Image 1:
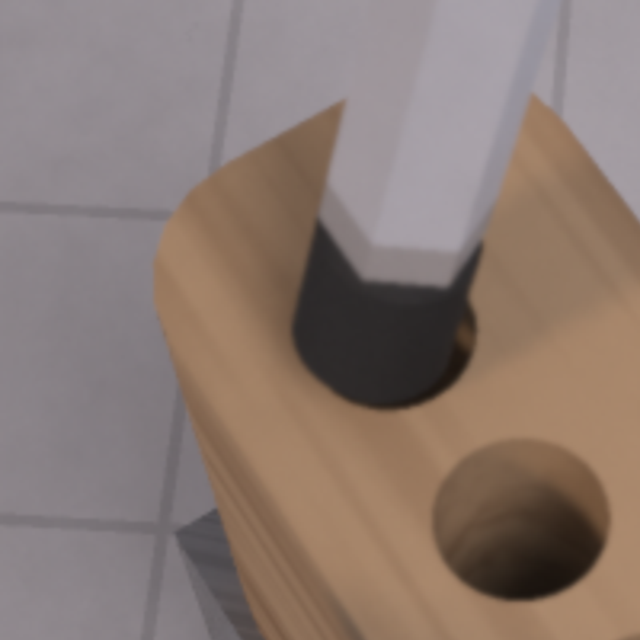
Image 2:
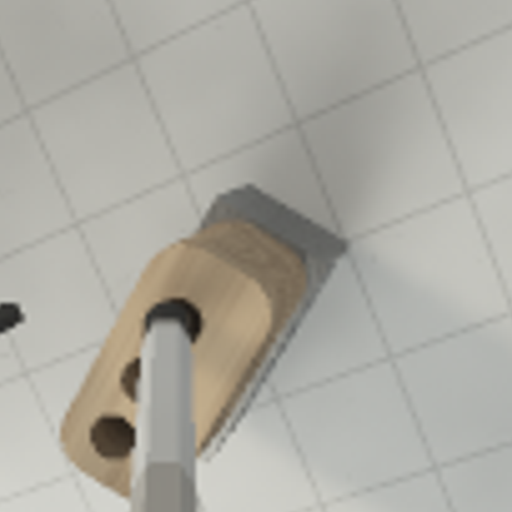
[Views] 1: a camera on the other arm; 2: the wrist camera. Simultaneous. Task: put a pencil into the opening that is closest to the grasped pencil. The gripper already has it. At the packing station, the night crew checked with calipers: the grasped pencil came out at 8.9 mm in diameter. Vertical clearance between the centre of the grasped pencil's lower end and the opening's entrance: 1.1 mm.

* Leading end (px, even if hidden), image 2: [167, 322]

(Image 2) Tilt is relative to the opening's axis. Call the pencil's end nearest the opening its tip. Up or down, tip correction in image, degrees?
Down 8°

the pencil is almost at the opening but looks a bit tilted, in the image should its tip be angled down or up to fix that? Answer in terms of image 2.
its tip should be angled down.

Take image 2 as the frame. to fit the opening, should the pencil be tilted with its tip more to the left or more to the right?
right
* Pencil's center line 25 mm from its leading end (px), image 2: [166, 368]
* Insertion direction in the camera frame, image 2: [0.27, -0.30, 0.91]

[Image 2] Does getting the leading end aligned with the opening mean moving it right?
Yes

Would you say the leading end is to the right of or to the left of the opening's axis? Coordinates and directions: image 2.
Left
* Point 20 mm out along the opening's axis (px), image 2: [149, 344]
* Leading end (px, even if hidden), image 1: [368, 347]
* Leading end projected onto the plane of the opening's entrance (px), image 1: [370, 356]
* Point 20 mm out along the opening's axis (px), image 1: [362, 144]
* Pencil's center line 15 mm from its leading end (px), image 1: [416, 175]
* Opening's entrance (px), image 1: [391, 333]
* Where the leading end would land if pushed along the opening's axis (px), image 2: [168, 321]
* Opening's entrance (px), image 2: [178, 323]
